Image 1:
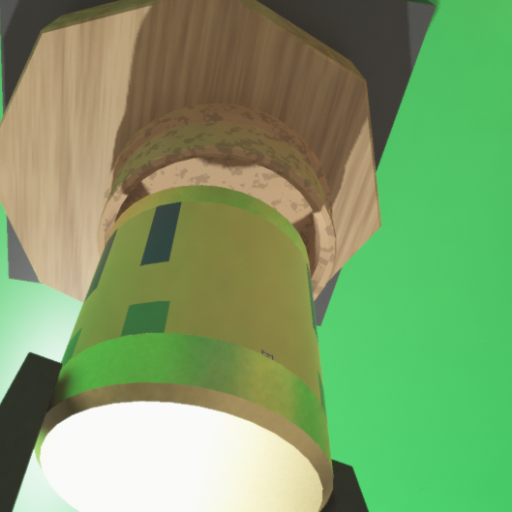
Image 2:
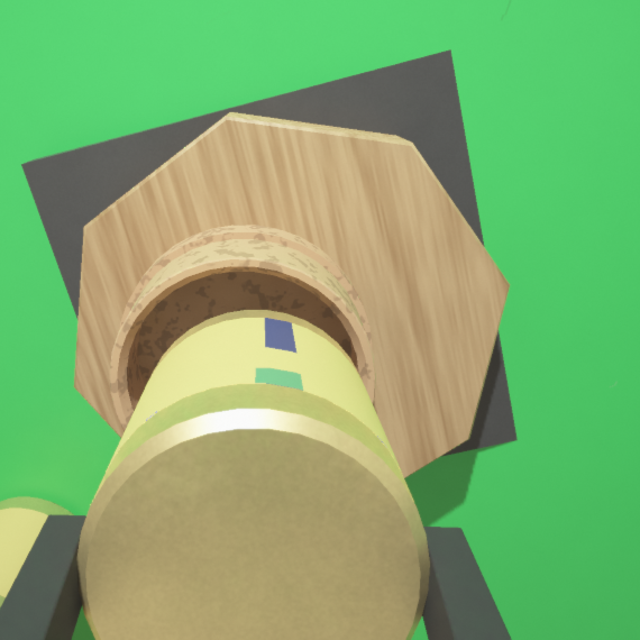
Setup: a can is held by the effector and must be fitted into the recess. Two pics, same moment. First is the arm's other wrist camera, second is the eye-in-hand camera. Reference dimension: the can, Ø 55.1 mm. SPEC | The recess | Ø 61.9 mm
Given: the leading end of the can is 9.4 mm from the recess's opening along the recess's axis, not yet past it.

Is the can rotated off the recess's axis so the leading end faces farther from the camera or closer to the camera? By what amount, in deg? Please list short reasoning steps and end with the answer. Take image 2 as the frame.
Leading end at x=255, y=414
50 mm back along its center line: x=253, y=552
If it were straight, that would be at x=250, y=579
The difference has a component of 26.3 px closer to the camera
At about 4.96 px/mm, that's 26.3 / 4.96 = 5.3 mm
Its tail end leans asin(5.3 / 50) = 6° that way, so its leading end points farther from the camera
Final answer: farther, 6°
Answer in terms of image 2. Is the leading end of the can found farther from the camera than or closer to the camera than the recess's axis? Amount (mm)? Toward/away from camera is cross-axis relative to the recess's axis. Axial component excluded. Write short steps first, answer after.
Image 2: leading end at x=255, y=414, recess at x=242, y=385
Image 1: leading end at x=206, y=262, recess at x=214, y=253
Let g be the gap along the axis, d the offset away from image 2's camera, and s the offset to the right in image 2
s ≈ 3.8 mm
In image 2 it looks 6.7 mm out along the axis: 0.49 g + 0.87 d - 0.02 s = 6.7
In image 1 it looks 2.6 mm out along the axis: 0.61 g - 0.71 d - 0.34 s = 2.6
Solving: g = 9.3 mm, d = 2.5 mm
Final answer: farther, 2.5 mm
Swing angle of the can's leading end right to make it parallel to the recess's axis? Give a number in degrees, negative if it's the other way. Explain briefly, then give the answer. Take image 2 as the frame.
Leading end at x=255, y=414
50 mm back along its center line: x=253, y=552
If it were straight, that would be at x=250, y=579
The difference has a component of 1.7 px right
At about 6.03 px/mm, that's 1.7 / 6.03 = 0.3 mm
Its tail end leans asin(0.3 / 50) = 0° that way
Final answer: 0
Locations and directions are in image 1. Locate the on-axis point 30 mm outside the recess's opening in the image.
x=212, y=330
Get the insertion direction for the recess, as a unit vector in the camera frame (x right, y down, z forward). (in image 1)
[0.06, -0.46, 0.88]
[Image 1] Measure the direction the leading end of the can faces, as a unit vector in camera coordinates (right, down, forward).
[0.12, -0.54, 0.83]
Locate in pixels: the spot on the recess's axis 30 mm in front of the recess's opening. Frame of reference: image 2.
x=236, y=456
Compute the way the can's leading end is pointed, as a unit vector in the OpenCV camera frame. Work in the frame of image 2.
[0.00, -0.15, 0.99]
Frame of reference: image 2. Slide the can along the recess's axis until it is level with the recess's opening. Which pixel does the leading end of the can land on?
x=256, y=395
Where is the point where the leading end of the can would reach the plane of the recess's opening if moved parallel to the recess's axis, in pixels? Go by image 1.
x=207, y=242
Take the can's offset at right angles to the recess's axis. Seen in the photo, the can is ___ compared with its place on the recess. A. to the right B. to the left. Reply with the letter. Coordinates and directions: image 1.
B
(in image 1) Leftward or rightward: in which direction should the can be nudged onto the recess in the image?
Rightward
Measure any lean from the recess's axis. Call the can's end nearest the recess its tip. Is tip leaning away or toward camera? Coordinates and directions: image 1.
toward
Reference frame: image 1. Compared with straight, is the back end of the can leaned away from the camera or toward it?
Away from the camera
